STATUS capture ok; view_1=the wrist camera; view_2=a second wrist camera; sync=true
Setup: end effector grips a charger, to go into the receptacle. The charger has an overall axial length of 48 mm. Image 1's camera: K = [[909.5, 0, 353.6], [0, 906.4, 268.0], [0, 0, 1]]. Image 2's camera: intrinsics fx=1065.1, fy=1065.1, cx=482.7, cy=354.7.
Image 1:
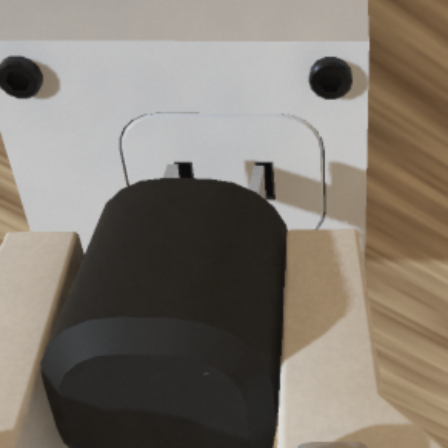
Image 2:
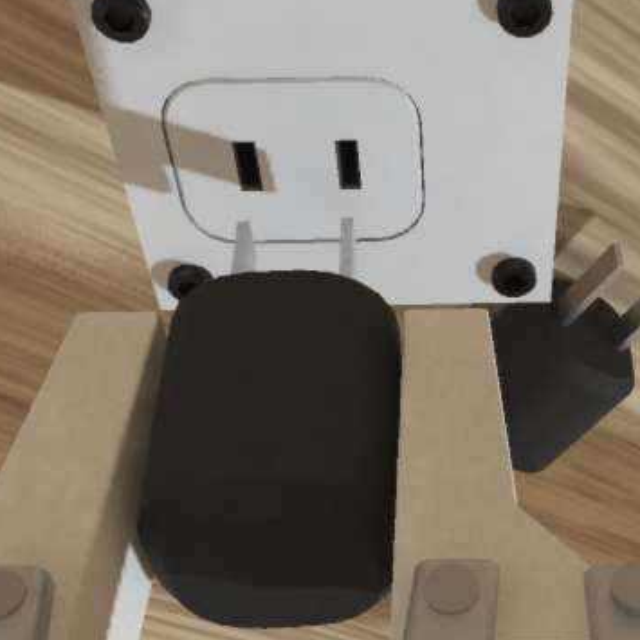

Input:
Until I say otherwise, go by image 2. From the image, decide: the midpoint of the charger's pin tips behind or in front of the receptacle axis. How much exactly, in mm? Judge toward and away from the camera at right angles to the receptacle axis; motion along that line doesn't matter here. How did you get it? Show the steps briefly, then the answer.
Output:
Image 2: tip at (298, 235), receptacle at (298, 166)
Image 1: tip at (217, 181), receptacle at (225, 181)
Let g be the gap along the axis, d the offset away from image 2's camera, and s the offset to the right in image 2
s ≈ 1.1 mm
In image 2 it looks 8.6 mm out along the axis: 0.6 g + 0.8 d - 0.01 s = 8.6
In image 1 it looks 0.2 mm out along the axis: 0.61 g - 0.79 d = 0.2
Solving: g = 7.2 mm, d = 5.3 mm
Answer: behind, 5.3 mm
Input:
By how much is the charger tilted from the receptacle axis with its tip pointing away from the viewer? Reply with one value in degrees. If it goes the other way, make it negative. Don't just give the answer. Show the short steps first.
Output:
Tip at (298, 235)
30 mm back along its center line: (285, 427)
If it were straight, that would be at (275, 418)
The difference has a component of 8.8 px away from the viewer
At about 5.97 px/mm, that's 8.8 / 5.97 = 1.5 mm
Its tail end leans asin(1.5 / 30) = 3° that way, so its tip points toward the viewer
Answer: -3
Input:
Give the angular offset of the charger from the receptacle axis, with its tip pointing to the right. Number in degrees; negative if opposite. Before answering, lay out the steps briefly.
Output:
Tip at (298, 235)
30 mm back along its center line: (285, 427)
If it were straight, that would be at (275, 418)
The difference has a component of 10.9 px to the right
At about 9.48 px/mm, that's 10.9 / 9.48 = 1.1 mm
Its tail end leans asin(1.1 / 30) = 2° that way, so its tip points to the left
Answer: -2
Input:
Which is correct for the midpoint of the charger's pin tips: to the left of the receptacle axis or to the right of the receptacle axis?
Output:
right
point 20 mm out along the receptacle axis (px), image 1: (211, 265)
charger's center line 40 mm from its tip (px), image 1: (169, 373)
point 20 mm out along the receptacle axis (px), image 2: (284, 271)
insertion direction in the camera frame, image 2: [-0.04, -0.72, 0.69]
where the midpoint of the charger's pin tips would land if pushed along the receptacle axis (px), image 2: (302, 199)
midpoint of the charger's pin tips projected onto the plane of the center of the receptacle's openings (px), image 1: (222, 153)
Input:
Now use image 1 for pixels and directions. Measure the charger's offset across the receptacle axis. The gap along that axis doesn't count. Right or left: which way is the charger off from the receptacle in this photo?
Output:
It's off to the left.
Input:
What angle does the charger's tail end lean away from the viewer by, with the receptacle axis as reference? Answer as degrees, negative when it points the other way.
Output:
-3
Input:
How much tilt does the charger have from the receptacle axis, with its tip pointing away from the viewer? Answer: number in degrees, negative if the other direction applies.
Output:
3
